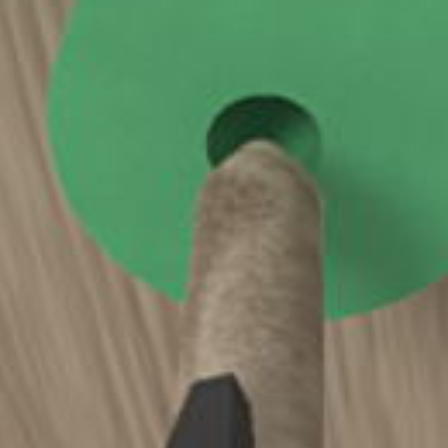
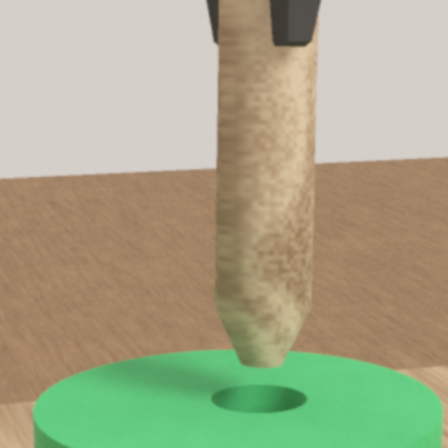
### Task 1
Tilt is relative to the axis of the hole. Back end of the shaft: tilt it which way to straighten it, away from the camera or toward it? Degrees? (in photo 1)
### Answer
Toward the camera, 5°

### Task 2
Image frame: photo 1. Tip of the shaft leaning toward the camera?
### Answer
Yes

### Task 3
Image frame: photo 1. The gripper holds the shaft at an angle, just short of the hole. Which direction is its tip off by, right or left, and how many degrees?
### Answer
Right, 2 degrees

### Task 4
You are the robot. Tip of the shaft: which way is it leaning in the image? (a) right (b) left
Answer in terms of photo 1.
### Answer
a

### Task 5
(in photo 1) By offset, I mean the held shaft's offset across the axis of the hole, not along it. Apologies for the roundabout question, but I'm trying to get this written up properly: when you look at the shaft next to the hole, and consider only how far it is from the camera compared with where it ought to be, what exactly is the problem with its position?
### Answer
It's too close to the camera
